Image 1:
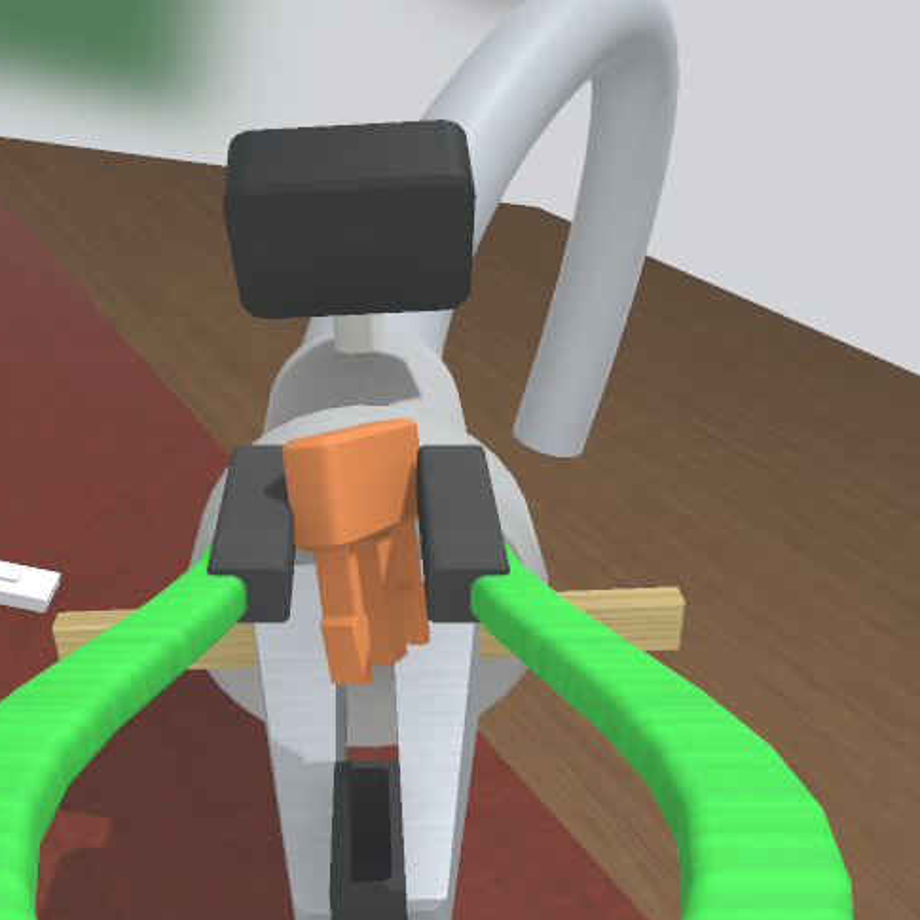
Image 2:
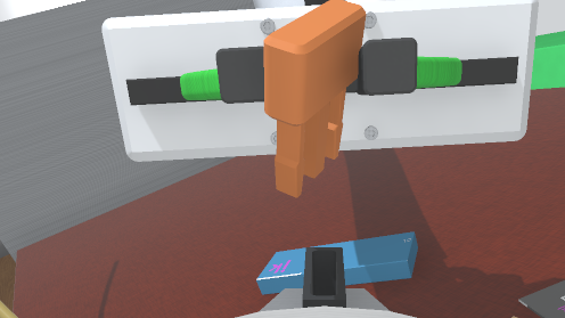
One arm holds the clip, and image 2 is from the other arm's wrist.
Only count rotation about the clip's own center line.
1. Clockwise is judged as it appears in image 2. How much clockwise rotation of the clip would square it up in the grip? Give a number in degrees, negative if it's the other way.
-30
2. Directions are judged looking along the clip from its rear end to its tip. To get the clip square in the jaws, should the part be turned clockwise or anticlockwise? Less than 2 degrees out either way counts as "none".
Anticlockwise
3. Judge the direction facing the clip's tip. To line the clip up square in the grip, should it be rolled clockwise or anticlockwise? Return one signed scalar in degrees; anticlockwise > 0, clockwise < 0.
-30
